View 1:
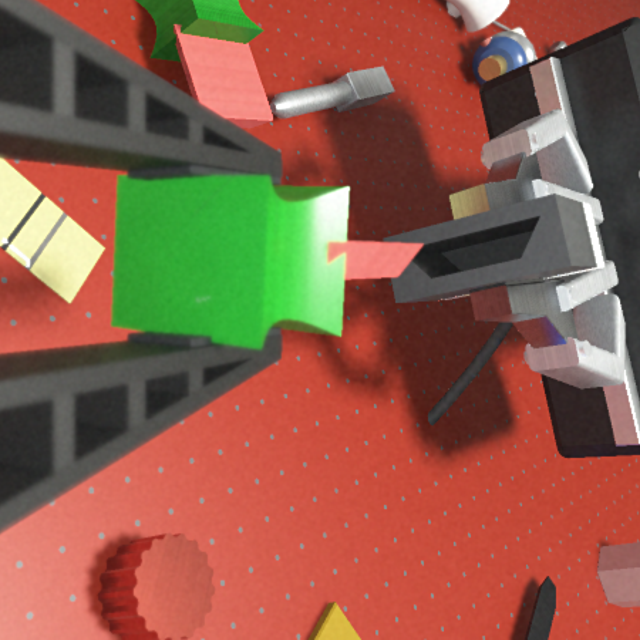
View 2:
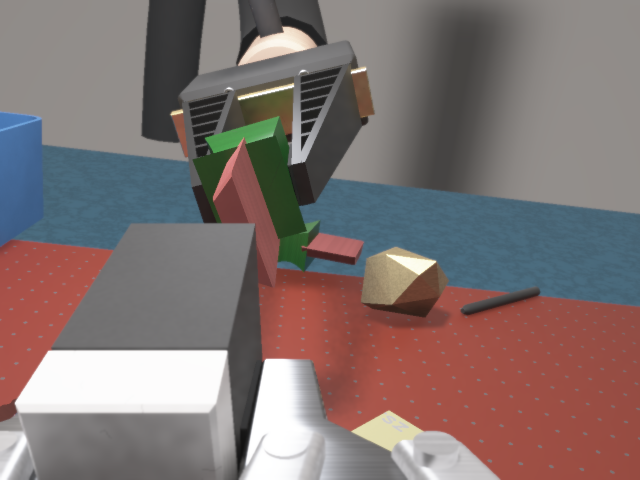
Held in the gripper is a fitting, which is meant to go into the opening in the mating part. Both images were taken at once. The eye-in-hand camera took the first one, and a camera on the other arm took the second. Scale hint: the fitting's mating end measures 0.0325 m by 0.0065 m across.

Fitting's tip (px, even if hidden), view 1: (351, 256)
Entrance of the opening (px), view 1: (471, 251)
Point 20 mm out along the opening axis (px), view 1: (441, 249)
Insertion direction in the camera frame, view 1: [0.54, 0.02, 0.84]
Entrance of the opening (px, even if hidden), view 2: (206, 353)
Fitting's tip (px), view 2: (241, 237)
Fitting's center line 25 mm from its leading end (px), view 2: (250, 200)
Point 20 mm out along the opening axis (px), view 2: (224, 288)
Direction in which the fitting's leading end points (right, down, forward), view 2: [0.01, 0.42, -0.91]
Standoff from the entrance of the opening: 53 mm
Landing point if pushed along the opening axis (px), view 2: (203, 383)
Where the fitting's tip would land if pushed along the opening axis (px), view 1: (449, 260)
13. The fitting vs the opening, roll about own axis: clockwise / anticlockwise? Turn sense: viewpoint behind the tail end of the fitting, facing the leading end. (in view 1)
Clockwise
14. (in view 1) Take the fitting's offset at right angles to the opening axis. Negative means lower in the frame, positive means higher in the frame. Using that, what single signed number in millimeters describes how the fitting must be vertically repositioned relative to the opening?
+3 mm
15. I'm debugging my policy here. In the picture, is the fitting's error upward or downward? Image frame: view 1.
Downward
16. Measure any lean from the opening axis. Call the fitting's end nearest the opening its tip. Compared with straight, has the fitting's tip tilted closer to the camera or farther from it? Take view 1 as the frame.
Closer to the camera.
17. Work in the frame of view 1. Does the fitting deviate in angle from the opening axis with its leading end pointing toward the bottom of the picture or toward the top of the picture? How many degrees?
Up, 1°
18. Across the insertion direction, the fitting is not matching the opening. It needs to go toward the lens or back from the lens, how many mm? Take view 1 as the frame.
Toward the lens, 6 mm.
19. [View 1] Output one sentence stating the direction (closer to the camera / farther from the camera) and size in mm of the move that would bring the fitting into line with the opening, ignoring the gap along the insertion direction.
Move it 6 mm closer to the camera.
